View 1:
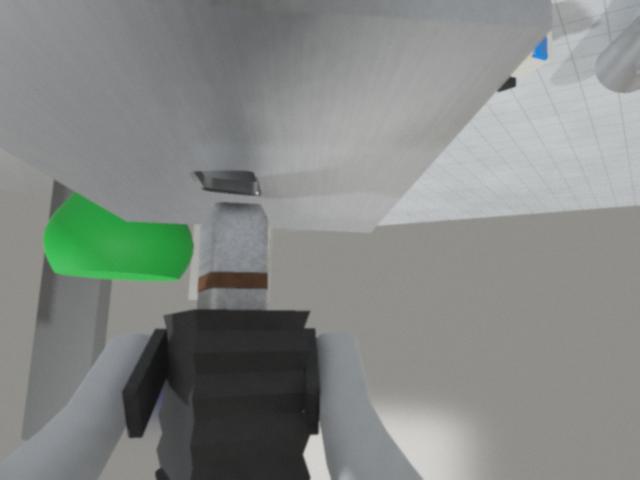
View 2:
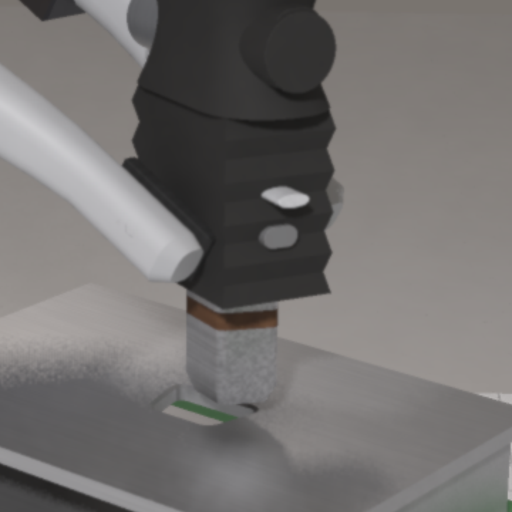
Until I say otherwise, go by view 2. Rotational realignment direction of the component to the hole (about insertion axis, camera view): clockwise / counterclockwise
counterclockwise
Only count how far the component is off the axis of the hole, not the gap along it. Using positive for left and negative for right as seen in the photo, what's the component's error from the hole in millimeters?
-4.0 mm
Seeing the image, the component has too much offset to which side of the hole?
The right
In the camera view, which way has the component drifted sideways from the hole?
To the right
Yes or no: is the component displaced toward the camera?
Yes
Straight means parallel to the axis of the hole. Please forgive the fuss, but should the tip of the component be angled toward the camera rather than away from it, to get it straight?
No
